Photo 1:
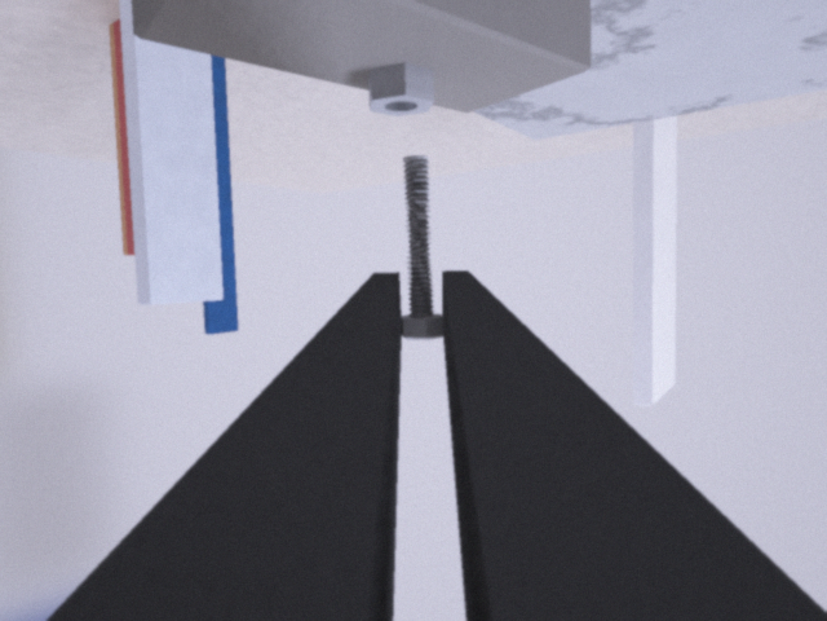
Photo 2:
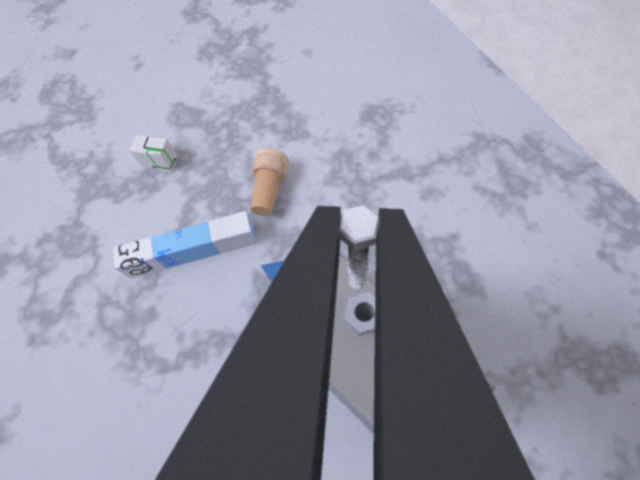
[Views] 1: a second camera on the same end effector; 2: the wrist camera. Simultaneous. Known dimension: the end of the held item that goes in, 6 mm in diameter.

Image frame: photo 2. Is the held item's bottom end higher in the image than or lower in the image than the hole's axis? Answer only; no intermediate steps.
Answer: Higher
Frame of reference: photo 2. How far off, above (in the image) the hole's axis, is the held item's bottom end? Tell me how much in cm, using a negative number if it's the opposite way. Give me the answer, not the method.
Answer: +0.82
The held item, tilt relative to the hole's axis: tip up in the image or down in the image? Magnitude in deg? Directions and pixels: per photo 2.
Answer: Down, 3.5°
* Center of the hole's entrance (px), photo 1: (401, 106)
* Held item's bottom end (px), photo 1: (415, 157)
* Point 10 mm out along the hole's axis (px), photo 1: (402, 156)
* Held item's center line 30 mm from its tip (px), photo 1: (420, 294)
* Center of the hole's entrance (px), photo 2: (364, 311)
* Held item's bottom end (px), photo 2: (357, 281)
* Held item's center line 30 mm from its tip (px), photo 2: (358, 240)
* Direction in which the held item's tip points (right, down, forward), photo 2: [0.07, 0.44, 0.90]
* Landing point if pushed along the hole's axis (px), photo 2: (357, 288)
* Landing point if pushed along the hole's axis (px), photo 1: (414, 117)
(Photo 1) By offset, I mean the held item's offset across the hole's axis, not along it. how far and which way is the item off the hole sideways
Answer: 2.9 mm right
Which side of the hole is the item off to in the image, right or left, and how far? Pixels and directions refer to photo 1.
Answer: Right, 2.9 mm
